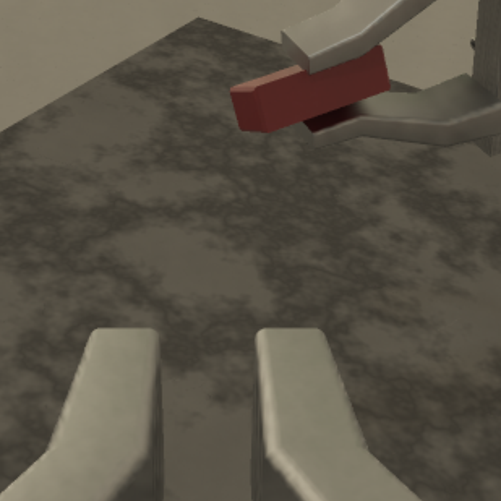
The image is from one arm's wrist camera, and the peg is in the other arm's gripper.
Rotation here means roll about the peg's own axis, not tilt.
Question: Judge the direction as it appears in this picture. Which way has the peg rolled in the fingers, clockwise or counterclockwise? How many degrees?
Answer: 27 degrees counterclockwise
